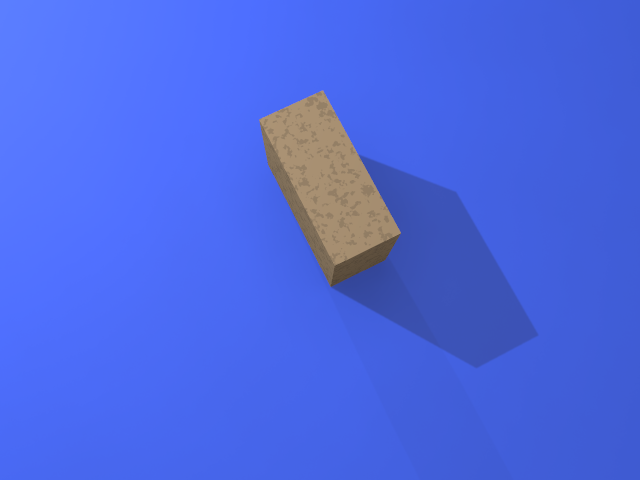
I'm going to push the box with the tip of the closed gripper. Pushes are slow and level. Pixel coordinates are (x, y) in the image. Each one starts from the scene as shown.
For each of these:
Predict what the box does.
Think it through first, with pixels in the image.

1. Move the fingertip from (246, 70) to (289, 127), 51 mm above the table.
Center of mass: (327, 195)
The line of the push goes through the center of mass.
That leaves almost no lever to turn it.
Answer: It slides along with almost no turn.

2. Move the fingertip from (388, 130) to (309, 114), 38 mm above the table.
Center of mass: (327, 195)
Looking along the push, its line passes 33 mm right of the center of mass.
Pushing on the right turns it counterclockwise.
Answer: It slides, and turns counterclockwise by about 20° (seen from above).
